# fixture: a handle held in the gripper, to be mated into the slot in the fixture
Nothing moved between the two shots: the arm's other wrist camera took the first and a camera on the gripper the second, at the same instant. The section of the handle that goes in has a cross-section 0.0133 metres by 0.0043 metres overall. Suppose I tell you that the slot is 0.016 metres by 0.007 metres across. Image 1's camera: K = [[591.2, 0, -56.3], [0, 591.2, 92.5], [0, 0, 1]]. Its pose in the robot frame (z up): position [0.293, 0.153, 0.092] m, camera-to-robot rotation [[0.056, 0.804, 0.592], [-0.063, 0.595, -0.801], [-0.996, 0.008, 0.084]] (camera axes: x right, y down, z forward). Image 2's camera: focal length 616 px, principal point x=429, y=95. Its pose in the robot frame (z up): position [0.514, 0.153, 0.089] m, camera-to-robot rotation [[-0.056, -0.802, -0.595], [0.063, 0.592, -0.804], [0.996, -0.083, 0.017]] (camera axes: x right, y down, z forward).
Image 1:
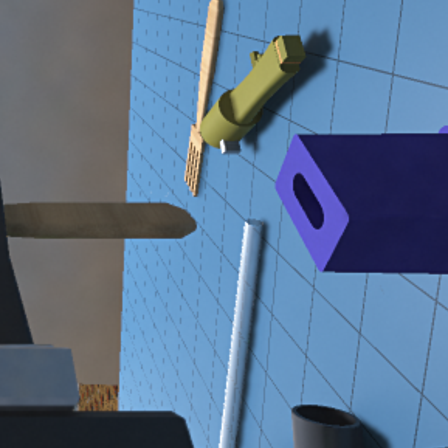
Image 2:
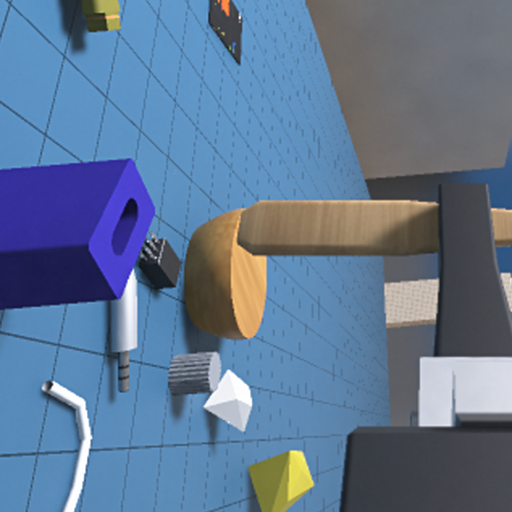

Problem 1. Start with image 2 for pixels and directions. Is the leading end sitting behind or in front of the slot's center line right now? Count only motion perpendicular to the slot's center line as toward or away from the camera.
In front

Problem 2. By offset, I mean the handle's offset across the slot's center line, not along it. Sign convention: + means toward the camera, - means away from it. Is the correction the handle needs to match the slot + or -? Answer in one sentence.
The correction is -.
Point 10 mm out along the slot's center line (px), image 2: x=167, y=222
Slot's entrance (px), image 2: x=125, y=226
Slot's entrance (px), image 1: x=307, y=200

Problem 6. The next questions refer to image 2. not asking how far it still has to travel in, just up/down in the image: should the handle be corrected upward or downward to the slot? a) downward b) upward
b

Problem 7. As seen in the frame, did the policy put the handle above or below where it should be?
Below
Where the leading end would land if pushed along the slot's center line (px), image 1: x=314, y=221
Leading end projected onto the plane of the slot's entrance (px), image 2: x=115, y=238
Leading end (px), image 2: x=240, y=227
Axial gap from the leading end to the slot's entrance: 28.9 mm

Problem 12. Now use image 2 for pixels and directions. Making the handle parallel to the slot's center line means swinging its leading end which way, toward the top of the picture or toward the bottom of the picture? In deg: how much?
Down, 5°

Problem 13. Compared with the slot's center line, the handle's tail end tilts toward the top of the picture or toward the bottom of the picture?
Down

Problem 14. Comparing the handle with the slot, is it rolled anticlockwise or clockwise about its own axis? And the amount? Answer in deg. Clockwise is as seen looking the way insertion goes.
Anticlockwise, 21°

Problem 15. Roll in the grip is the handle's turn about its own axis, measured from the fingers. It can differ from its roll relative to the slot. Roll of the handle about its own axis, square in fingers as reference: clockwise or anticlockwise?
Anticlockwise
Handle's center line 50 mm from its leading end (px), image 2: x=455, y=227
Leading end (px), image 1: x=189, y=219
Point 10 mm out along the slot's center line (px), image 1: x=264, y=200

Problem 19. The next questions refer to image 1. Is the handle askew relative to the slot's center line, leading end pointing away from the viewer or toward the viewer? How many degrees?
Away, 5°

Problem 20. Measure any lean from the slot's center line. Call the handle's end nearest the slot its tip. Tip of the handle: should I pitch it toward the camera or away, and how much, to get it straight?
Toward, 5°
